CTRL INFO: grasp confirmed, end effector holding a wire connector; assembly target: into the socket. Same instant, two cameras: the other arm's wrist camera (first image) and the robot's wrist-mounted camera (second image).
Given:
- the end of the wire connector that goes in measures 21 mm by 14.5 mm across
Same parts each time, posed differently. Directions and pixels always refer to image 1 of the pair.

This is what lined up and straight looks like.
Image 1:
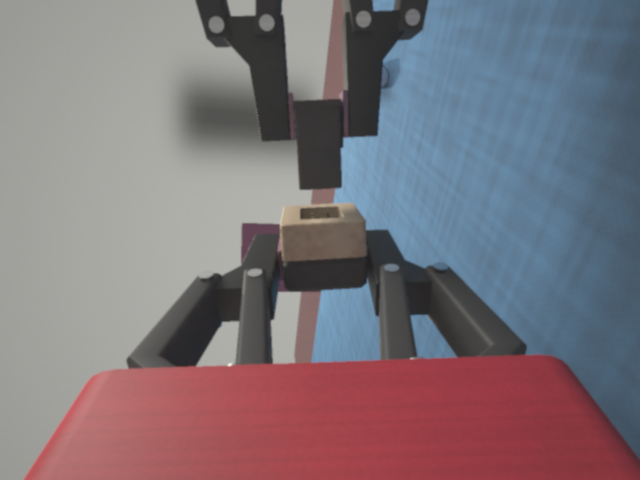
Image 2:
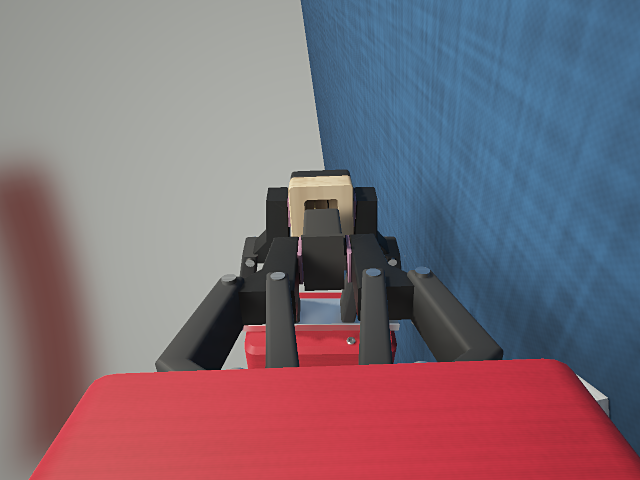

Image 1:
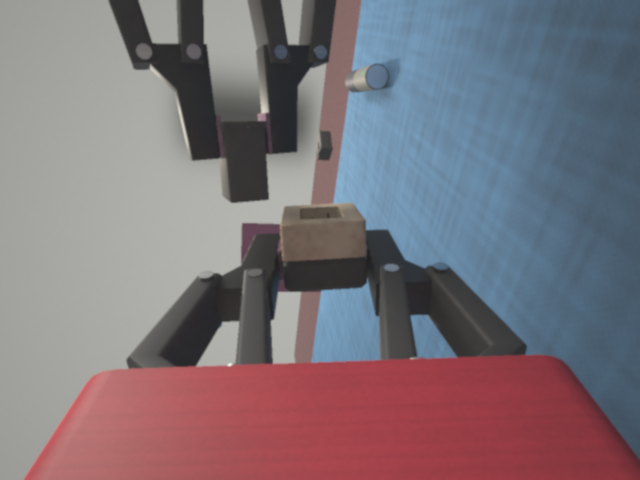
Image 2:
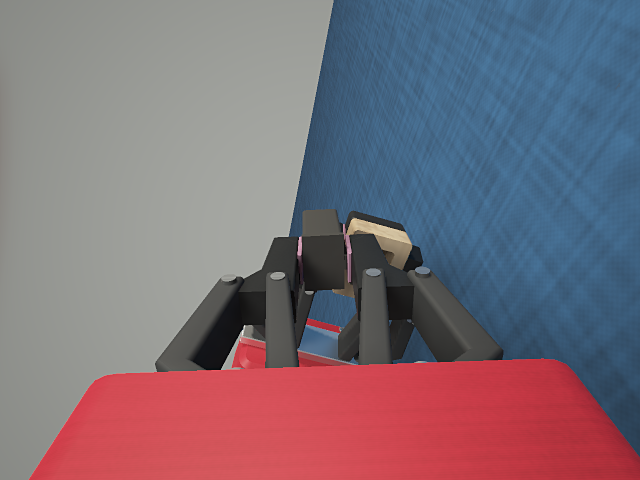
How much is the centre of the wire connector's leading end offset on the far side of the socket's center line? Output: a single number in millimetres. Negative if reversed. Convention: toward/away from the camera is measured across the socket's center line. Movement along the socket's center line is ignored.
15
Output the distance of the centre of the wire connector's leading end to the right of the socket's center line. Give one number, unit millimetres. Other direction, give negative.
-28
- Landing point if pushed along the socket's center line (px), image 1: (246, 209)

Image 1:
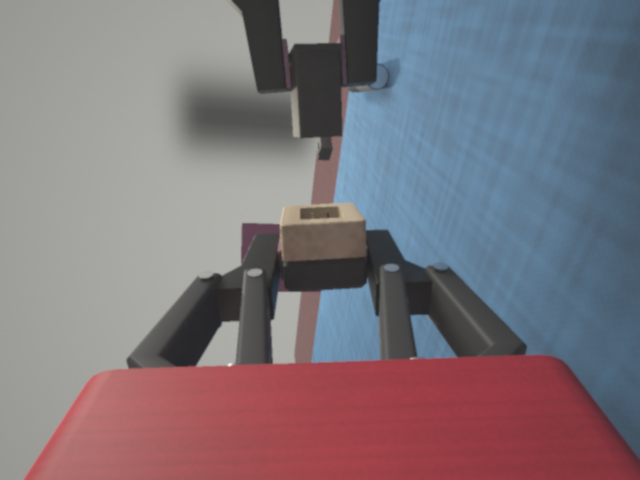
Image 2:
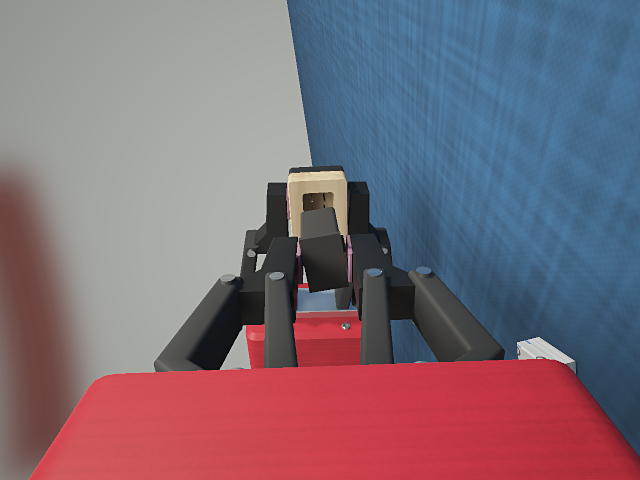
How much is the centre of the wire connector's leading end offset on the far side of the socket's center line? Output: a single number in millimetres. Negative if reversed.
3
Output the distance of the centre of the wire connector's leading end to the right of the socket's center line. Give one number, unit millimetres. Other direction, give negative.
0
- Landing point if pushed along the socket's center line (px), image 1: (320, 211)

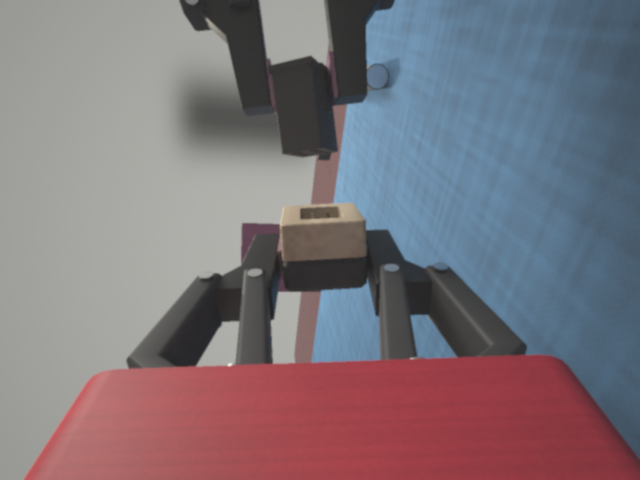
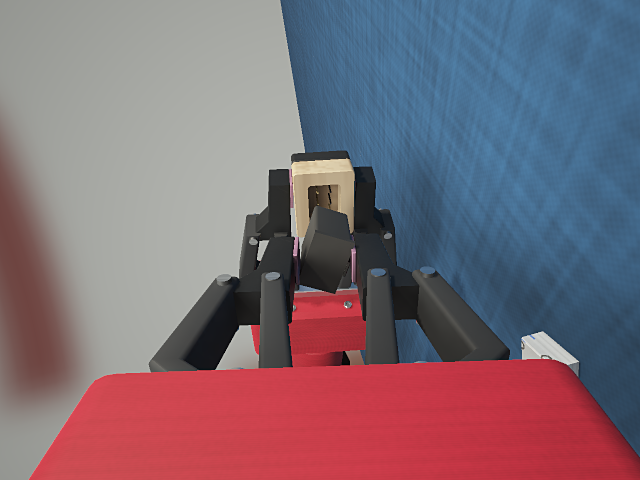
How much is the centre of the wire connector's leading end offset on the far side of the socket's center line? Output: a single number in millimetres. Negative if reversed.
0
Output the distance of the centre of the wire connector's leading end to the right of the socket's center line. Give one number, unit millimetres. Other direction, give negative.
-2
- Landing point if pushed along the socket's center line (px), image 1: (314, 212)

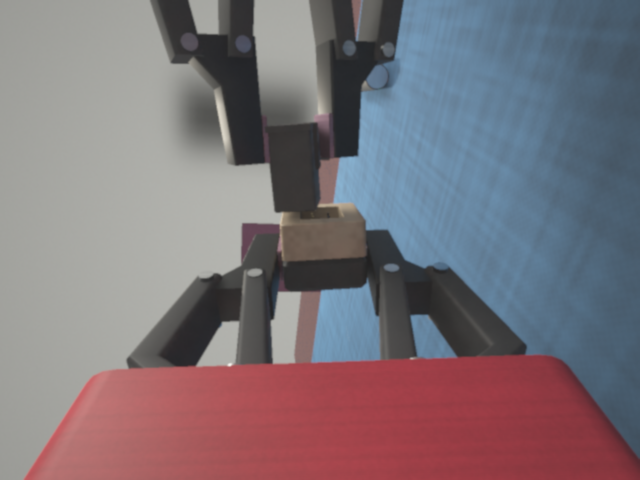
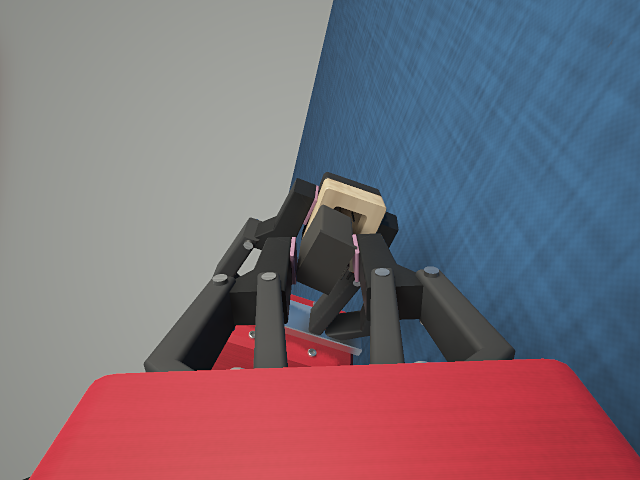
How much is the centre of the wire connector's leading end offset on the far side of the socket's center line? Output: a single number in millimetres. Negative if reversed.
0
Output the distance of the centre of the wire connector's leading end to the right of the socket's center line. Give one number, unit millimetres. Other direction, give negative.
-8
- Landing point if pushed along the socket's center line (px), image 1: (299, 213)

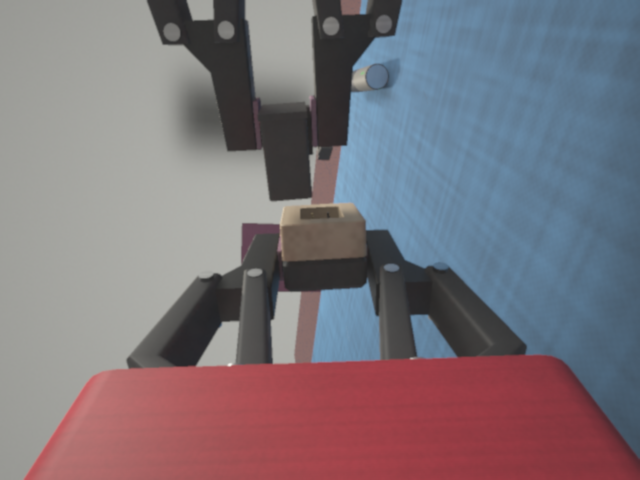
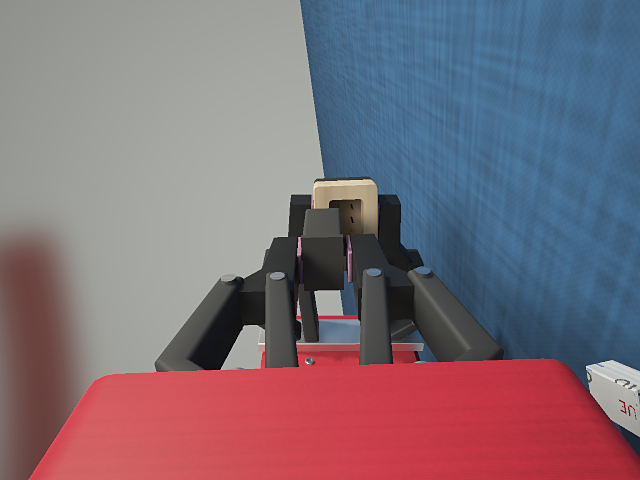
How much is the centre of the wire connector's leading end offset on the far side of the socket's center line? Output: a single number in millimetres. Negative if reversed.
-1
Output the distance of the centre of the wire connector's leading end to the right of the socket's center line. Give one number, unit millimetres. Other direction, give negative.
-10
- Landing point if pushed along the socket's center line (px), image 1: (292, 214)
